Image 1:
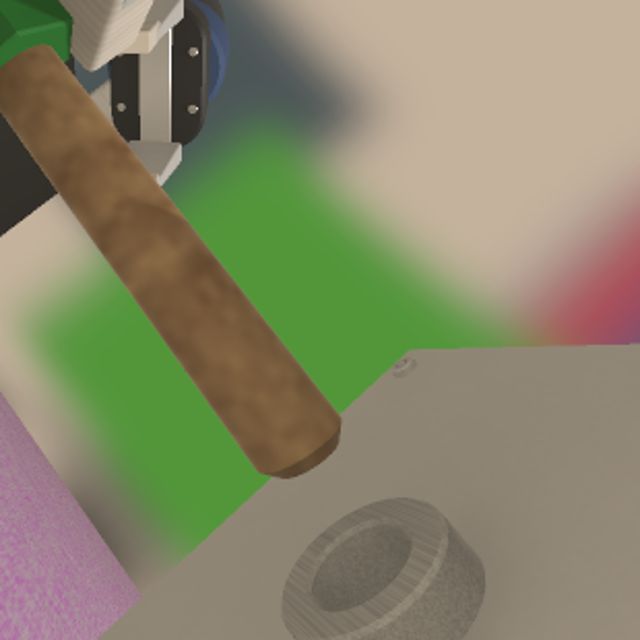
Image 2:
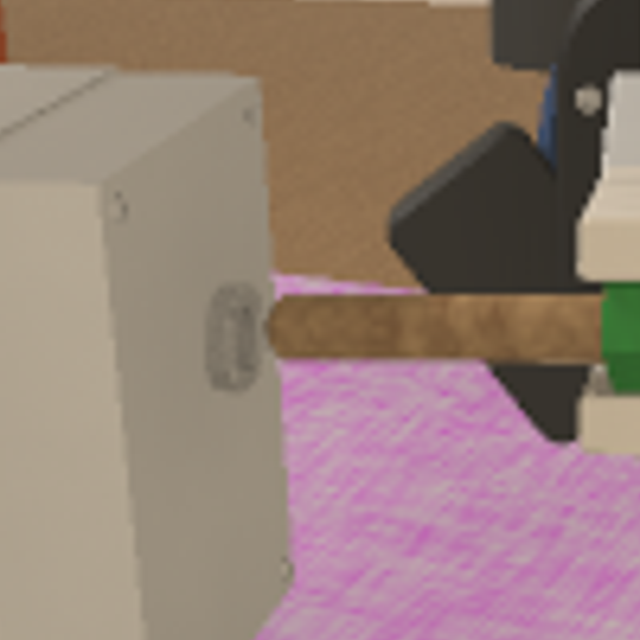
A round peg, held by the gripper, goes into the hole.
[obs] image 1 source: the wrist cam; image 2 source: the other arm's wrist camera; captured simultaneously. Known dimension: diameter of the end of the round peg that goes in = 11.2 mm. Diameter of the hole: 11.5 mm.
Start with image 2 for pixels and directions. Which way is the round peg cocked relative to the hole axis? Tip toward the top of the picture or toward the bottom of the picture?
Down
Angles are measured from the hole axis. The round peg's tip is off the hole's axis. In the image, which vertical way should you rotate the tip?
Up
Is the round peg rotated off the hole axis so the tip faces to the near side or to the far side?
Far side
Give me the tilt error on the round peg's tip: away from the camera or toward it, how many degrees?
Away from the camera, 4°
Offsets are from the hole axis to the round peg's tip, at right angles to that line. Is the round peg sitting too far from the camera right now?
No
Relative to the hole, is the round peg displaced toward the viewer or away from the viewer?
Toward the viewer
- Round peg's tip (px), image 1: (308, 457)
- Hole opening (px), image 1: (356, 562)
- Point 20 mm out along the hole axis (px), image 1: (216, 390)
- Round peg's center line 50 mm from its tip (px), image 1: (55, 118)
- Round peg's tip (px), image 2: (275, 328)
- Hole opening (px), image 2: (247, 339)
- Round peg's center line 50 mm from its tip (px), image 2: (562, 328)
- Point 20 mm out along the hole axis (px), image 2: (357, 345)
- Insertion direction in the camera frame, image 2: [-0.95, -0.07, 0.31]
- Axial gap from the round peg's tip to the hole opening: 7.5 mm
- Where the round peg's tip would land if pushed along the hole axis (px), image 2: (234, 326)
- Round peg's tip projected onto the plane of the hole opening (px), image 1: (359, 518)
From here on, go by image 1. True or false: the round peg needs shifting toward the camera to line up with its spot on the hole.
True
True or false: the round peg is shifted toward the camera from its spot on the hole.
False
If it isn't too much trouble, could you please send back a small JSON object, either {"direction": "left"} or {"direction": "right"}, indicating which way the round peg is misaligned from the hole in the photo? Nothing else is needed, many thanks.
{"direction": "right"}
